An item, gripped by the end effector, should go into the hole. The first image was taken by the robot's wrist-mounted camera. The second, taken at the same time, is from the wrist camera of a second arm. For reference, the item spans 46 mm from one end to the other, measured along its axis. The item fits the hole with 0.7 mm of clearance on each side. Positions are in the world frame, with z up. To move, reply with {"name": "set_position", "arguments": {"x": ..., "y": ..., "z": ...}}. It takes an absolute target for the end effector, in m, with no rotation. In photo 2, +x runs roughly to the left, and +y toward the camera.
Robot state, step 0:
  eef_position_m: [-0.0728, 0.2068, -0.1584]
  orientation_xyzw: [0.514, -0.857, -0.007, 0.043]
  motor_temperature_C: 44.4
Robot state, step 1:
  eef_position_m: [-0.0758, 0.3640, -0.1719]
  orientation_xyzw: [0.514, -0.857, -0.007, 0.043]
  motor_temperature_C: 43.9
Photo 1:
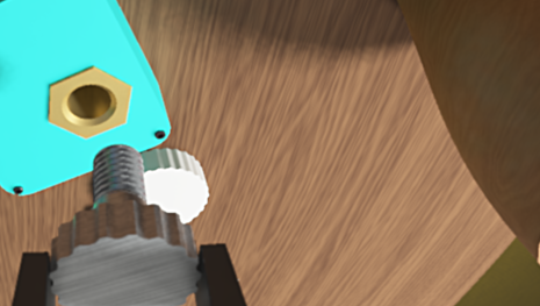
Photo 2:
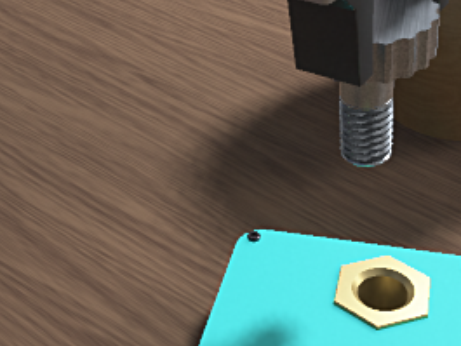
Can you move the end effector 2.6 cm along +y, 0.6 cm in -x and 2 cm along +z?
{"name": "set_position", "arguments": {"x": -0.0818, "y": 0.3900, "z": -0.1519}}
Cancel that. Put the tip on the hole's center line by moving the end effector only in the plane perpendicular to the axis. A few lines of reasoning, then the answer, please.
Now at [-0.0758, 0.3640, -0.1719]
Move by [-0.0101, 0.0119, 0.0000]
x: -0.0758 - 0.0101 = -0.0859
y: 0.3640 + 0.0119 = 0.3759
z: -0.1719 + 0.0000 = -0.1719
Final answer: {"name": "set_position", "arguments": {"x": -0.0859, "y": 0.3759, "z": -0.1719}}
